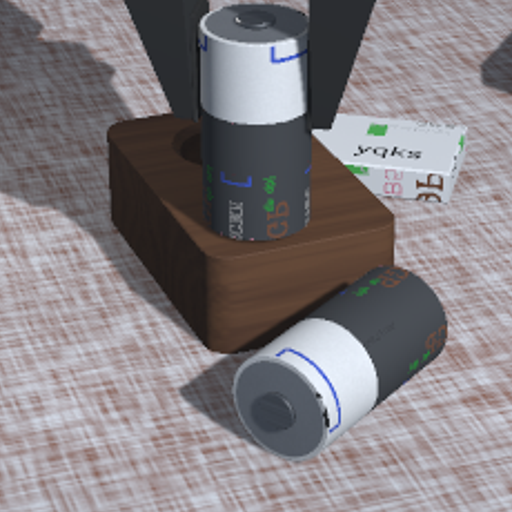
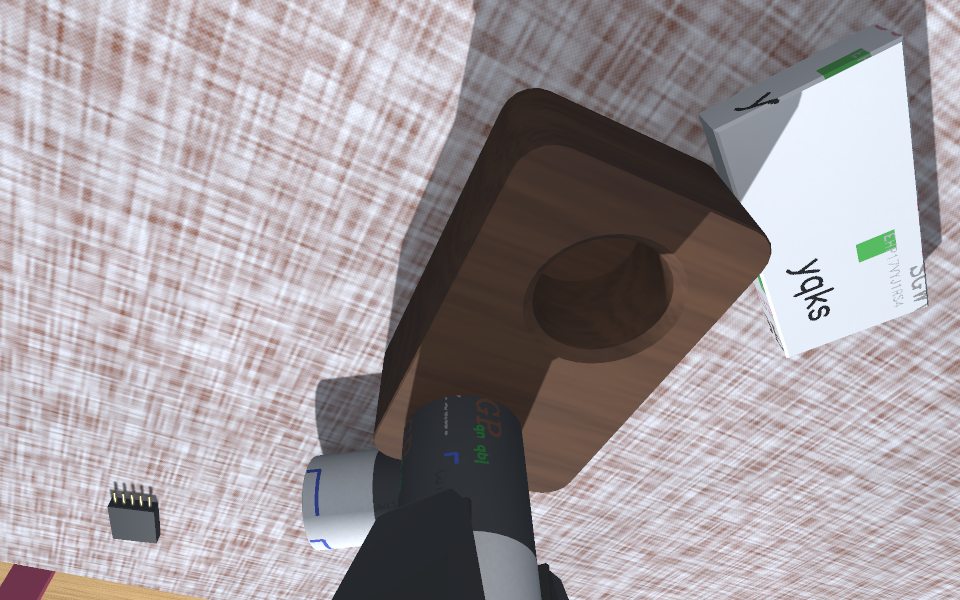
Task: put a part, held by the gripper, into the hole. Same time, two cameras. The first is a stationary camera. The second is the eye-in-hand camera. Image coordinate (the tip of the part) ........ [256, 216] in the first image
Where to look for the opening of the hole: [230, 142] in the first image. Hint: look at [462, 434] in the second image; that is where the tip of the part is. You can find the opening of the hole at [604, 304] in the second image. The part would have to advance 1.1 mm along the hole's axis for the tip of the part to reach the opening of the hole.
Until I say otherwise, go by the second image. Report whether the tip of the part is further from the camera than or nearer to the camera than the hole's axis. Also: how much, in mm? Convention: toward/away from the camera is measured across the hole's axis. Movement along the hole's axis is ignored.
Further, 30.6 mm
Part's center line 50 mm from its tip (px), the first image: [256, 22]
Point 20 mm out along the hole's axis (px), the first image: [229, 71]
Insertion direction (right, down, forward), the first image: [-0.01, 0.86, 0.52]
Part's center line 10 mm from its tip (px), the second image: [463, 472]
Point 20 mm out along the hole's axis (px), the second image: [630, 383]
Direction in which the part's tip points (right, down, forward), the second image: [-0.03, -0.62, 0.78]
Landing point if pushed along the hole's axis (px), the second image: [462, 430]
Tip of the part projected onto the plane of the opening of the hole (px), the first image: [256, 220]

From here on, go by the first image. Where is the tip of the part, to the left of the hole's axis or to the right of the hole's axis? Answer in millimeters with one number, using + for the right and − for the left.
6.6

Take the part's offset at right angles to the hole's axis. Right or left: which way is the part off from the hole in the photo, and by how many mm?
Right, 6.6 mm
